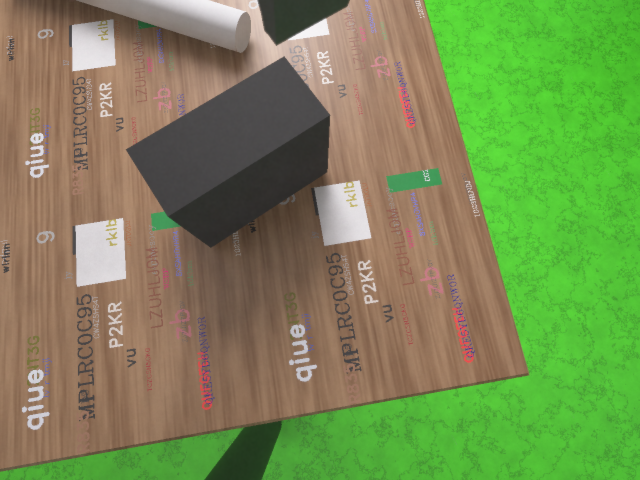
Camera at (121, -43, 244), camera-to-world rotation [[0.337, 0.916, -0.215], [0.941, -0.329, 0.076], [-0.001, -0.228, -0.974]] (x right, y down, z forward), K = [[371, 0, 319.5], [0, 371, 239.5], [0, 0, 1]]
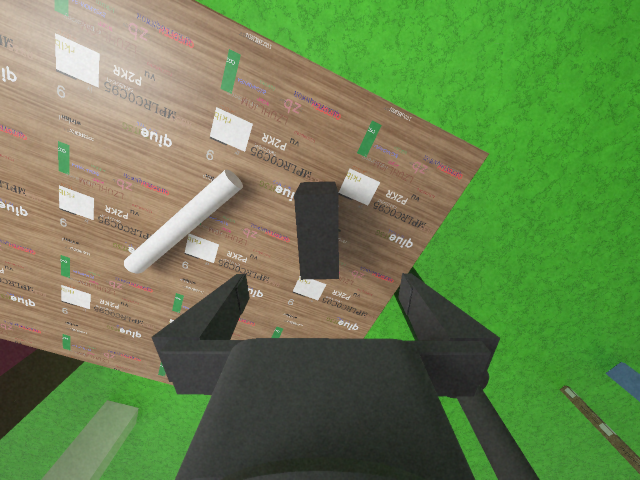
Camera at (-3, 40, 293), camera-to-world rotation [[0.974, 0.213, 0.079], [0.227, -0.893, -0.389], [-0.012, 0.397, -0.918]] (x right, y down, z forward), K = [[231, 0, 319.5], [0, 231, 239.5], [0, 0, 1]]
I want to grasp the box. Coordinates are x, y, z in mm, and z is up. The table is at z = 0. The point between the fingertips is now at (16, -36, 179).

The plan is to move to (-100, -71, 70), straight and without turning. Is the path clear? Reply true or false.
true
